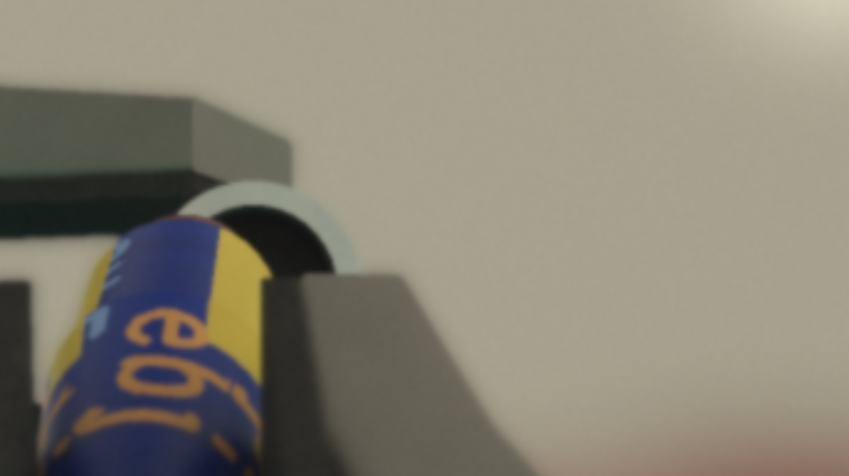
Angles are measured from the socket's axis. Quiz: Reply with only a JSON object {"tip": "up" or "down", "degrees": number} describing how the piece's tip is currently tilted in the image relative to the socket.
{"tip": "up", "degrees": 25}
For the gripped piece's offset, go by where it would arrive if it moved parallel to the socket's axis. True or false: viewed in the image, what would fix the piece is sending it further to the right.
True
